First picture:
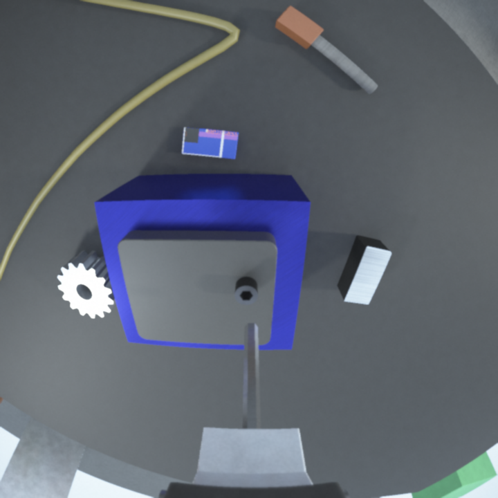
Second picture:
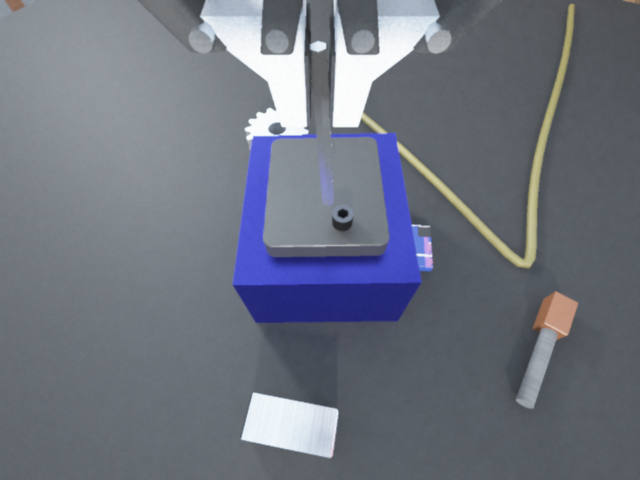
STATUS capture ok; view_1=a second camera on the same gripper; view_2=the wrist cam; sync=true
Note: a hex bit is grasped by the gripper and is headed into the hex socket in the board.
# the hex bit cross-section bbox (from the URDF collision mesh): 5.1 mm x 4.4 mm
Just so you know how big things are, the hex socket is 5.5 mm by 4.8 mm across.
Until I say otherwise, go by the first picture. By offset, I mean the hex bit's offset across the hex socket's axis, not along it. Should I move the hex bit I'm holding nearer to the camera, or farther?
I should move it nearer.

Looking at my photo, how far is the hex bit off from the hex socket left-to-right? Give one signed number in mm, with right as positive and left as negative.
+2.0 mm

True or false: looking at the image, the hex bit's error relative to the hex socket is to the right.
True

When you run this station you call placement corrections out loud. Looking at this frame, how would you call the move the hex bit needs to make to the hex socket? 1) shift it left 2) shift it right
1

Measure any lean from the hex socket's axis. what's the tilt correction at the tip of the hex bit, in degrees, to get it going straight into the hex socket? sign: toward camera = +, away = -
-3°

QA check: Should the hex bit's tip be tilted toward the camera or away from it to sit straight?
The tip should be tilted 3° away from the camera.
